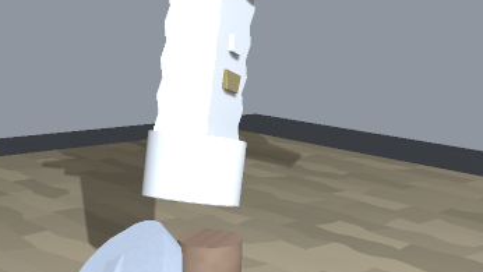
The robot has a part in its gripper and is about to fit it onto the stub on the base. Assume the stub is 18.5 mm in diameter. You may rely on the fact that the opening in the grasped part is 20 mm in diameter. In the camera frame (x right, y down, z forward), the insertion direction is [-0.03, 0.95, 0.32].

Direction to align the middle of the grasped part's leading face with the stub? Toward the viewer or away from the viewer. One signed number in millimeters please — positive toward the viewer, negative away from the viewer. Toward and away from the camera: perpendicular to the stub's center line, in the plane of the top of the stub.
8.7

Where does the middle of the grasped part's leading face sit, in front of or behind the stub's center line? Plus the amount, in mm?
Behind, 8.7 mm

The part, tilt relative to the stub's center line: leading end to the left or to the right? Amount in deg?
Left, 6°

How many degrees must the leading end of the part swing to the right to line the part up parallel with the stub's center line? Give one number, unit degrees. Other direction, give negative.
6

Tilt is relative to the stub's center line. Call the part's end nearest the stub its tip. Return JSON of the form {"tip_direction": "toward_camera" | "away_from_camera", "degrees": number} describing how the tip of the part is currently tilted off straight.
{"tip_direction": "toward_camera", "degrees": 12}

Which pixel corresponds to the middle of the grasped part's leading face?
x=190, y=201

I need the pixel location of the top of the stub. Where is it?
x=210, y=238

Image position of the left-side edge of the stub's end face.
x=177, y=237

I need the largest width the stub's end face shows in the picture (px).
65 px

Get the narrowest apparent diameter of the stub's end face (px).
19 px

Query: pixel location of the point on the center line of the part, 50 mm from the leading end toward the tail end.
x=210, y=27

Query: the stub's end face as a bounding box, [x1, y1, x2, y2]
[177, 229, 242, 248]

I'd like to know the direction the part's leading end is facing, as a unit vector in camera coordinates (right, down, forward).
[-0.12, 0.99, 0.10]

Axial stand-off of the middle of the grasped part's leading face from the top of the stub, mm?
8.6 mm

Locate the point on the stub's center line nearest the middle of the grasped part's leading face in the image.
x=210, y=209

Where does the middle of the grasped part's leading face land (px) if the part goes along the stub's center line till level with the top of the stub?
x=190, y=229
